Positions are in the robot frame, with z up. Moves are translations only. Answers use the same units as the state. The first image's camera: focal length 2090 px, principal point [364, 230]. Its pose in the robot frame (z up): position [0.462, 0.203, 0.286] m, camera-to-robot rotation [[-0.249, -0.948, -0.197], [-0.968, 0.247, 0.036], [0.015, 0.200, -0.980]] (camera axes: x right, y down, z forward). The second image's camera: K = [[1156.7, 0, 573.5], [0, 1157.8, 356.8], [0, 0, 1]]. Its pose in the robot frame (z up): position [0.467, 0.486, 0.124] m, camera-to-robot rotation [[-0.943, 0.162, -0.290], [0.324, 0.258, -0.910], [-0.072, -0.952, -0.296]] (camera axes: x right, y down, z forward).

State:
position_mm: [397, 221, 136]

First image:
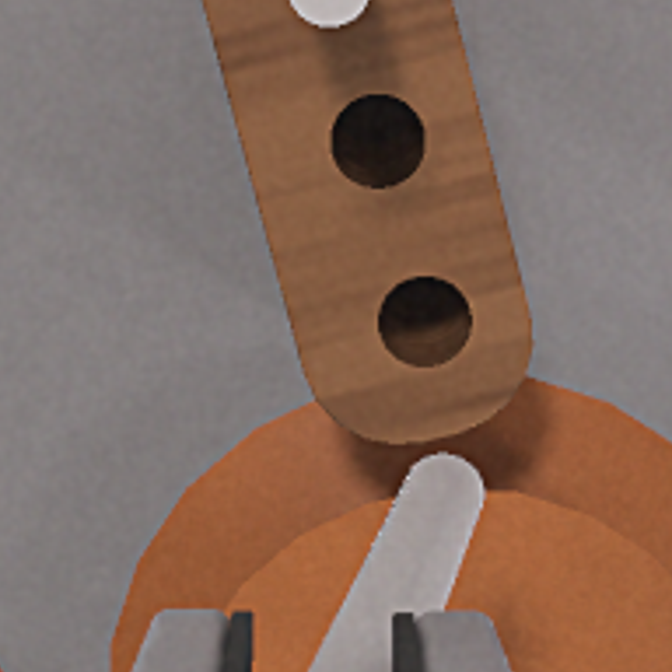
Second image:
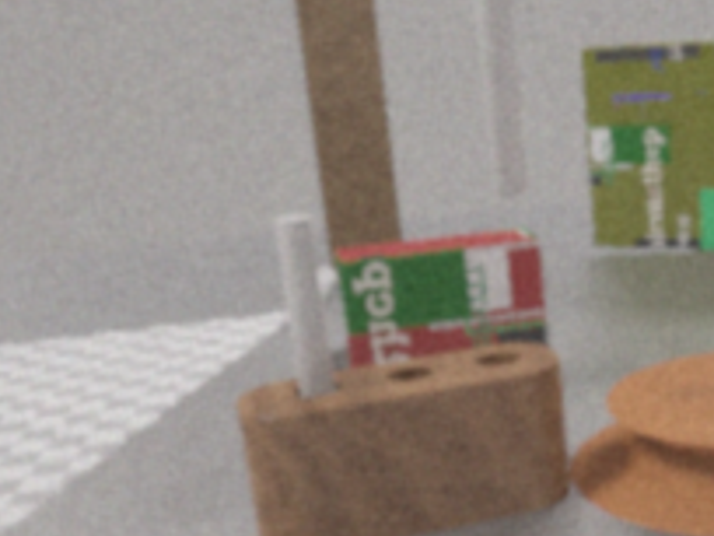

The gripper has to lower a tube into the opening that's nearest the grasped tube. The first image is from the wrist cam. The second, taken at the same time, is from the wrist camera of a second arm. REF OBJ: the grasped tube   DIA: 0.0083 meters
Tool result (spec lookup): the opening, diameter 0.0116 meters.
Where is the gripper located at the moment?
[397, 221, 136]
